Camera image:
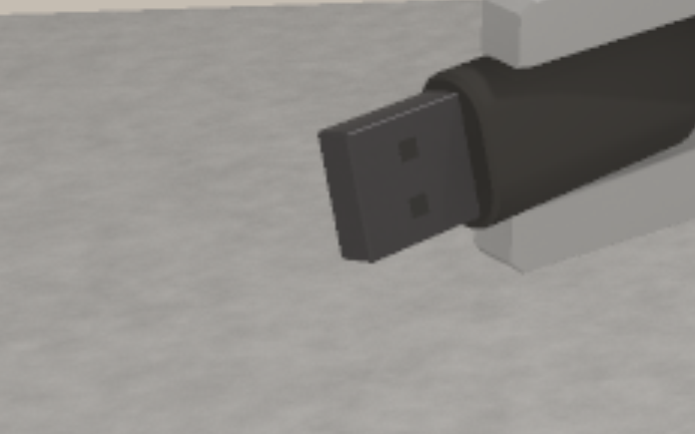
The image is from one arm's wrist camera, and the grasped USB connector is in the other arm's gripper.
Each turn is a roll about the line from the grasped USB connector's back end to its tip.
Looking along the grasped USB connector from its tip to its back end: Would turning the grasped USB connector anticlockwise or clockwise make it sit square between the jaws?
Clockwise
